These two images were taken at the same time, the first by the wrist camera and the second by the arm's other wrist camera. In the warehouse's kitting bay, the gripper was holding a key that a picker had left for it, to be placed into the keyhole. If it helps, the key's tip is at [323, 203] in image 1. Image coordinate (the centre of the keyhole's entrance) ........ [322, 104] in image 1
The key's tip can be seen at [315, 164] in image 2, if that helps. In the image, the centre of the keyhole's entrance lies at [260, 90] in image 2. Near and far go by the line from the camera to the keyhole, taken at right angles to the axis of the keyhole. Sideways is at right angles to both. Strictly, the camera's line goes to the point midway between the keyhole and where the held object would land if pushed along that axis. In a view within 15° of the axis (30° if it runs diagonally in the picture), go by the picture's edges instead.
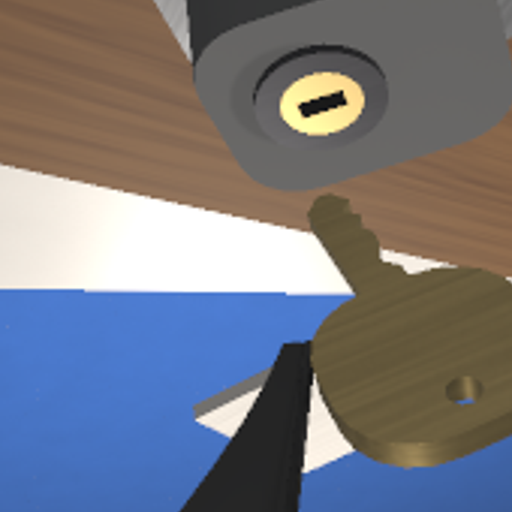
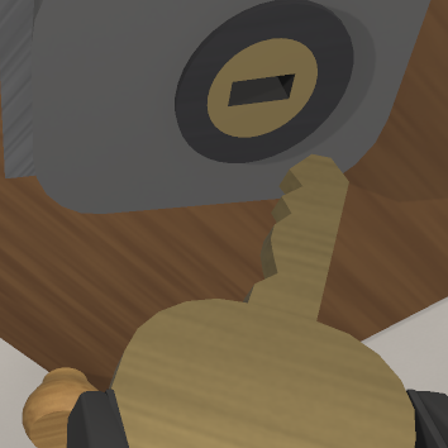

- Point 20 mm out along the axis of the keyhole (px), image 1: [342, 205]
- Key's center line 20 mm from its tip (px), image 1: [379, 281]
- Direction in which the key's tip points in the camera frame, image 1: [-0.42, -0.51, 0.75]
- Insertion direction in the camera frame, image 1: [-0.21, -0.78, 0.60]
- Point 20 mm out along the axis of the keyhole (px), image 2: [294, 163]
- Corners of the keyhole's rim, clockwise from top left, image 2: [232, 81], [295, 73], [288, 98], [227, 106]
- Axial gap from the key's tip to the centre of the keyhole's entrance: 19.2 mm
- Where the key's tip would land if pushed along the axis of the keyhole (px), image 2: [279, 93]
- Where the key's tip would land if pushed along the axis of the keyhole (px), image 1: [305, 105]
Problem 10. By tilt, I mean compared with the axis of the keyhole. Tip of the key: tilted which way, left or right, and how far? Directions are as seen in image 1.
15° to the left
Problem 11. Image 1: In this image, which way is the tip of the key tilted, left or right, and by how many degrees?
Left, 15 degrees
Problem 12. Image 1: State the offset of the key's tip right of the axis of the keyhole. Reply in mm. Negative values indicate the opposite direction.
-2.5
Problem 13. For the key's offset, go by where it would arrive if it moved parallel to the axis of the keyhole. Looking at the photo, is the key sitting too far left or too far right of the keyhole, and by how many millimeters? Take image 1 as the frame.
Too far left, 2.5 mm
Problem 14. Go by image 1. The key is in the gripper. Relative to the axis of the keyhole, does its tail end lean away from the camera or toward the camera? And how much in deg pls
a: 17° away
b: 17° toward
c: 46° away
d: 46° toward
b
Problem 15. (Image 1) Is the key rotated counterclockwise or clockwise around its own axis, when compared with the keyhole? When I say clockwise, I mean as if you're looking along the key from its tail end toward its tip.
Clockwise
